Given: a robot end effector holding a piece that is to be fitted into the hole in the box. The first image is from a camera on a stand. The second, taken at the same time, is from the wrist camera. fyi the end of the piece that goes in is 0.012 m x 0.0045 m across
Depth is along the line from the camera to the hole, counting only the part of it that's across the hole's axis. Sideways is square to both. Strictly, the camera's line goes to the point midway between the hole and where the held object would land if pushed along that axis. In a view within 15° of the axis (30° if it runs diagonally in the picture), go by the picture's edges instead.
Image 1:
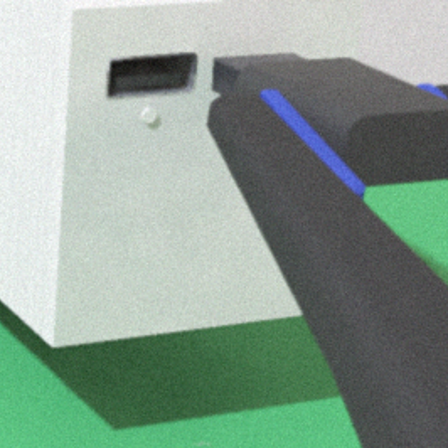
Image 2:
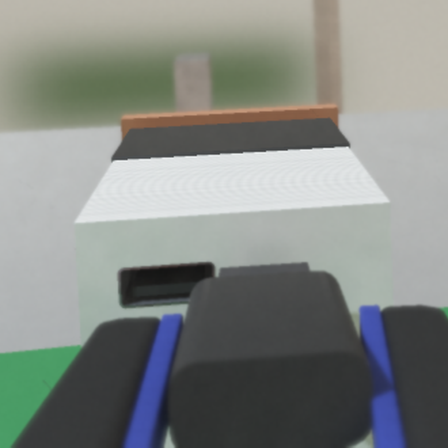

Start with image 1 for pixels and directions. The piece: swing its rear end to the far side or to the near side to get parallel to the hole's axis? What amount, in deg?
far side, 3°
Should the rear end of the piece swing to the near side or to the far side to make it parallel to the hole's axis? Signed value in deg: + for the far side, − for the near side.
3
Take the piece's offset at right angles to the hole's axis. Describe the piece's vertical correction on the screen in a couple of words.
Move it down
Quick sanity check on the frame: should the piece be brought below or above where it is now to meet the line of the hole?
Below
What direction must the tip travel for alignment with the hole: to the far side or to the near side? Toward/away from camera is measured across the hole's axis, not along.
near side
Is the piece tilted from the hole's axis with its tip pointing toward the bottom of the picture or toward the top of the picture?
down
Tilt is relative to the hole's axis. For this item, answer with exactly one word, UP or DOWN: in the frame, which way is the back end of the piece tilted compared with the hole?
UP
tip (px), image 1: (252, 71)
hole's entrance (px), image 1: (151, 75)
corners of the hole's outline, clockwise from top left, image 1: (109, 60), (195, 54), (192, 90), (107, 97)
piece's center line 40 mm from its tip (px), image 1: (412, 147)
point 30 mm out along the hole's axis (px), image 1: (264, 148)
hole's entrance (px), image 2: (167, 284)
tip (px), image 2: (264, 281)
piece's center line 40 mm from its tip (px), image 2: (272, 403)
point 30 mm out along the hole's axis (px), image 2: (147, 385)
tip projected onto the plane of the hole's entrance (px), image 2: (263, 273)
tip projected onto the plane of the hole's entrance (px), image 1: (241, 65)
